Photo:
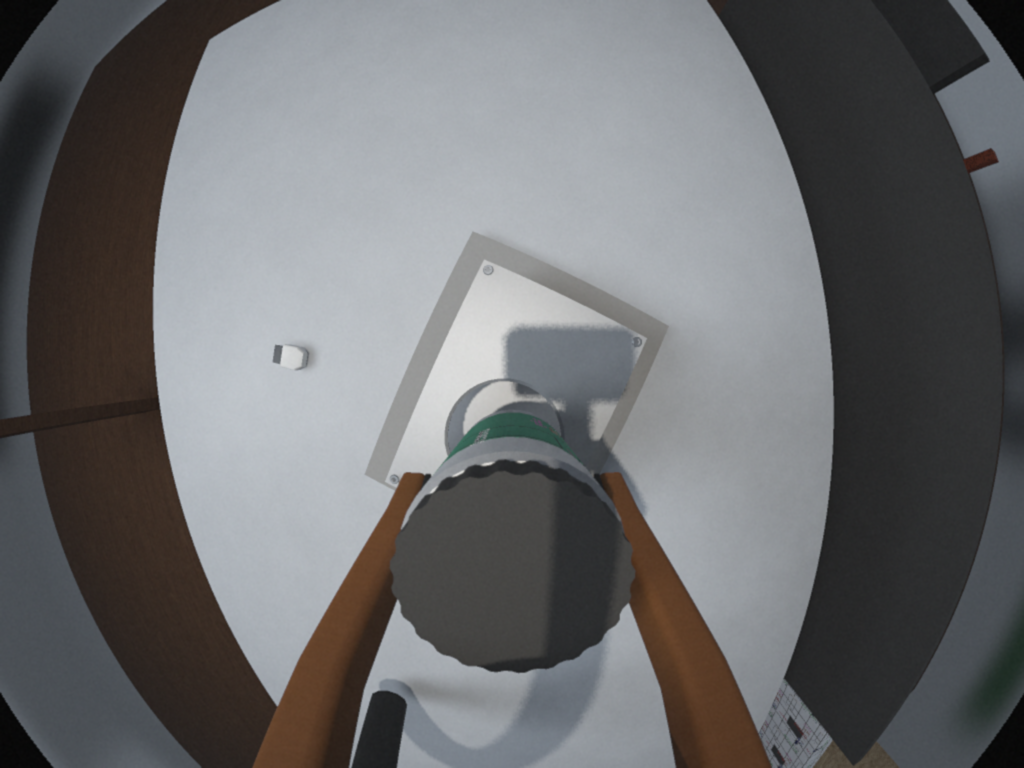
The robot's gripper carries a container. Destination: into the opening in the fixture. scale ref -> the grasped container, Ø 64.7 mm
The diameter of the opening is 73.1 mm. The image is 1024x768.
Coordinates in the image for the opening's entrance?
(504, 438)

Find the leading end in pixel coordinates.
(512, 463)

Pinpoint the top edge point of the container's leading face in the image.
(512, 412)

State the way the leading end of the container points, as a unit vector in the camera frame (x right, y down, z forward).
[0.00, -0.03, 1.00]

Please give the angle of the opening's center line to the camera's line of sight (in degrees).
12°

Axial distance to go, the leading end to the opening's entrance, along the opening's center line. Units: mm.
Can't tell exactly when looking along the axis: about 2 to 26 mm. A look from the side would settle it.

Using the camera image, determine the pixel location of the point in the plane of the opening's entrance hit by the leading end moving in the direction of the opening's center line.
(512, 455)

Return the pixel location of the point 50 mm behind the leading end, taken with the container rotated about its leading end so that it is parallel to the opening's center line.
(511, 492)

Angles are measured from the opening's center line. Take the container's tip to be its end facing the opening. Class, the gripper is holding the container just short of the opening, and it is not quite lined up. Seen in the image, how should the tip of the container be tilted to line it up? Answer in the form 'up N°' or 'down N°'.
up 2°

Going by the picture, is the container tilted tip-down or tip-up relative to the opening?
tip-down

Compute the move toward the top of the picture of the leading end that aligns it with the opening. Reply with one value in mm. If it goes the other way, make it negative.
11

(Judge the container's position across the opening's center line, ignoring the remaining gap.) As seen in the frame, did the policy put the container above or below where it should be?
Below

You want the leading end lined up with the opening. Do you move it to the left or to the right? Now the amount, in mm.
Left, 6 mm

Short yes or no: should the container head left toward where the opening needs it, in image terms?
Yes

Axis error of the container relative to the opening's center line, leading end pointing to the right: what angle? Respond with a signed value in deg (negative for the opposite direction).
-1
